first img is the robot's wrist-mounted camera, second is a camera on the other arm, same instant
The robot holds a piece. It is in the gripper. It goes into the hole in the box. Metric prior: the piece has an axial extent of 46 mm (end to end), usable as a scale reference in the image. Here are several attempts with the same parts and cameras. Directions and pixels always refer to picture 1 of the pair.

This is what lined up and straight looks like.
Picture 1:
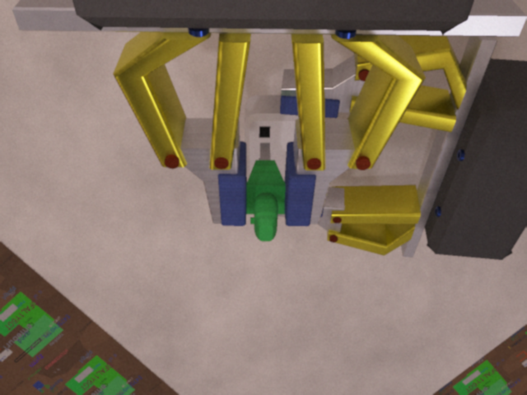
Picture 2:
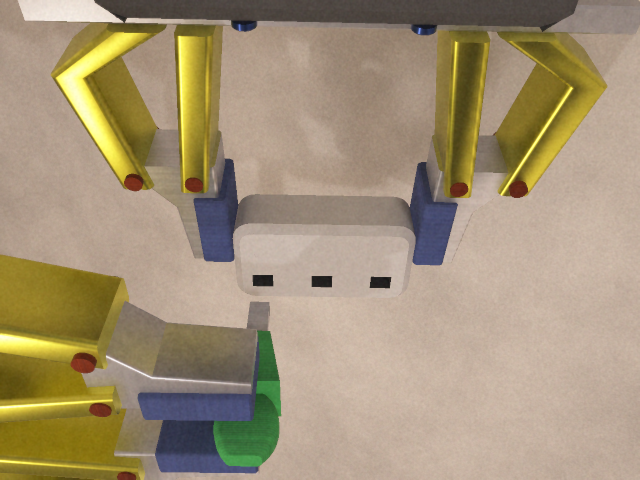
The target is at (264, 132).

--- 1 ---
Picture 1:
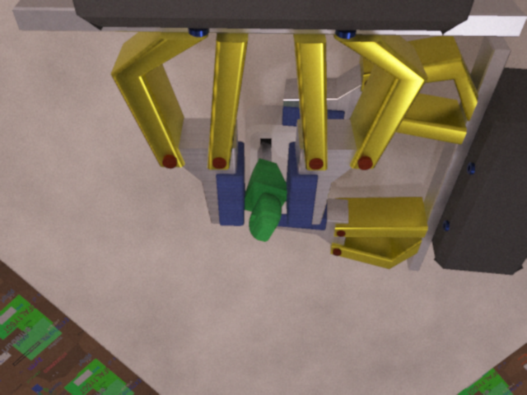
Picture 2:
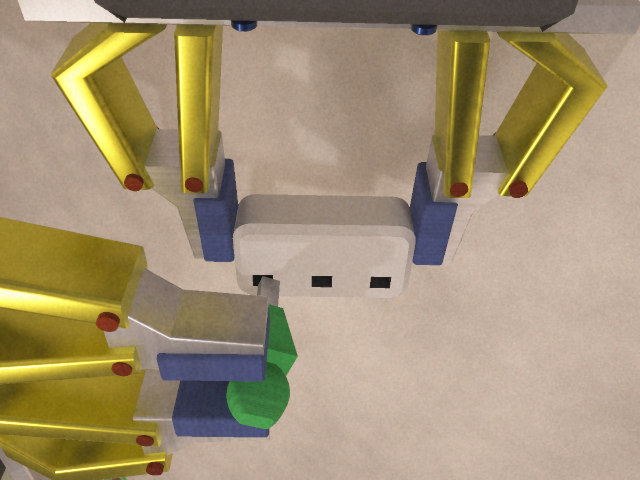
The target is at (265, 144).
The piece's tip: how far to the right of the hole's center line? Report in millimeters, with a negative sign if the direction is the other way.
-0.7

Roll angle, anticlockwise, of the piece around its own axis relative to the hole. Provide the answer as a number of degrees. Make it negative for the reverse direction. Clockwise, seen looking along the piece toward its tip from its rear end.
-21

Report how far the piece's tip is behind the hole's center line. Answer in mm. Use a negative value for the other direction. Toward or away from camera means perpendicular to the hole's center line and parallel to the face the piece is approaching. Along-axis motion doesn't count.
1.8

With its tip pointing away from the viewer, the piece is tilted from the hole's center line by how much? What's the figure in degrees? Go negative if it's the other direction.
0

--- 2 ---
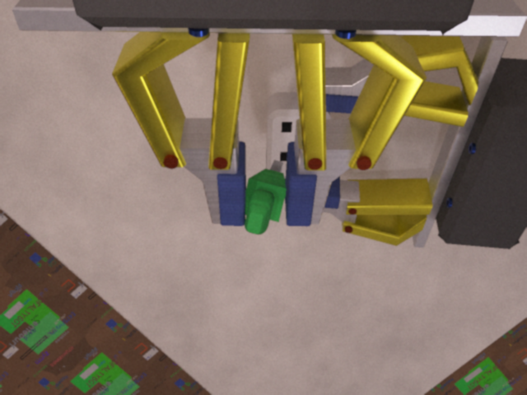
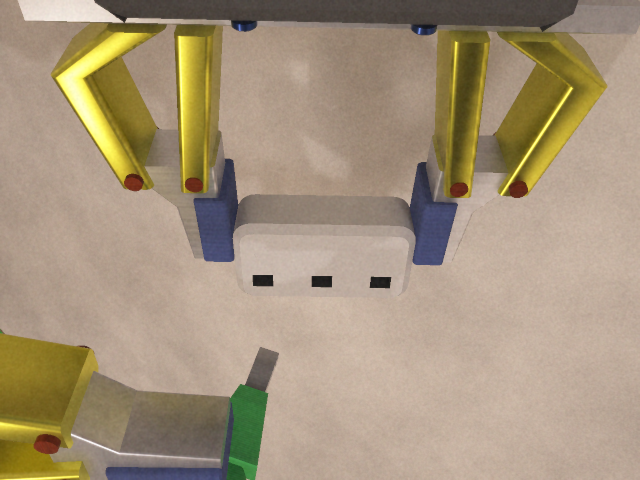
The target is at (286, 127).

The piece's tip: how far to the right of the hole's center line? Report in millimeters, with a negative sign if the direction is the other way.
-4.9

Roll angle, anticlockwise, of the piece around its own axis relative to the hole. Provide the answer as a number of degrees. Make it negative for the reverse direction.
-8

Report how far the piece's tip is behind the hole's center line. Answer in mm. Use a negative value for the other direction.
2.9

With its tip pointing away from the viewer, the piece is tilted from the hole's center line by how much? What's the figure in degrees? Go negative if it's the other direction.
17

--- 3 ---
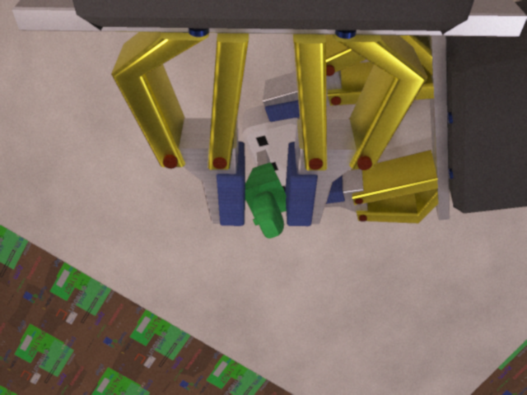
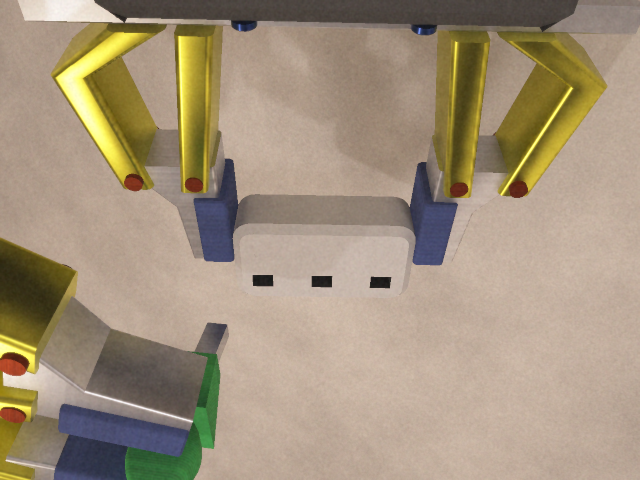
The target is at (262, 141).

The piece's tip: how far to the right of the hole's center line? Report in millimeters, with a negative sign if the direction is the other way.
0.3

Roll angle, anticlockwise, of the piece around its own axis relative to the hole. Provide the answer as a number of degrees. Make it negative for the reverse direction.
3

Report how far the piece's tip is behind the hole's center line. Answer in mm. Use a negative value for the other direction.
-10.4

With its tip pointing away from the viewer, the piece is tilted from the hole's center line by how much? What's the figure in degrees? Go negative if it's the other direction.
10
